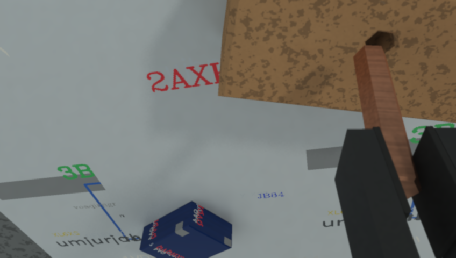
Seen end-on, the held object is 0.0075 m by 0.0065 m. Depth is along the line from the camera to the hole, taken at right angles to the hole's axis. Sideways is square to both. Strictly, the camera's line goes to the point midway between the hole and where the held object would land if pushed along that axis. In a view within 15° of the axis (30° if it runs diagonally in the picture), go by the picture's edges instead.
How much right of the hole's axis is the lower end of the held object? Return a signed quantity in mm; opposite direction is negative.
-3.2
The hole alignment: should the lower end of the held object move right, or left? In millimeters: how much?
right, 3.2 mm
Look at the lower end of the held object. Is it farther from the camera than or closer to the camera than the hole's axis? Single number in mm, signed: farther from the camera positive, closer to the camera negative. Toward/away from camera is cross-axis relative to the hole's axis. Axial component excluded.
-4.6
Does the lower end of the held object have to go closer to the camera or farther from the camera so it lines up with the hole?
farther
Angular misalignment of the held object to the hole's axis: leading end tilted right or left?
right
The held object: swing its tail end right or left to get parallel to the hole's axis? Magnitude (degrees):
right, 5°
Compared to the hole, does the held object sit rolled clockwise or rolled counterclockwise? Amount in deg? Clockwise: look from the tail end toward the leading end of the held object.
counterclockwise, 9°
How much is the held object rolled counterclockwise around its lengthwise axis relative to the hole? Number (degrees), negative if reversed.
+9
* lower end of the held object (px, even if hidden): [369, 56]
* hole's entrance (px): [380, 45]
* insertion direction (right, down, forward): [0.03, -0.71, 0.71]
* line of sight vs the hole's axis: 38°
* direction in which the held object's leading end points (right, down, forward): [0.13, -0.70, 0.70]
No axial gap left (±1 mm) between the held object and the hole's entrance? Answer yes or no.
no
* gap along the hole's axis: 7.8 mm
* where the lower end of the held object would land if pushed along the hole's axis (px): [362, 37]
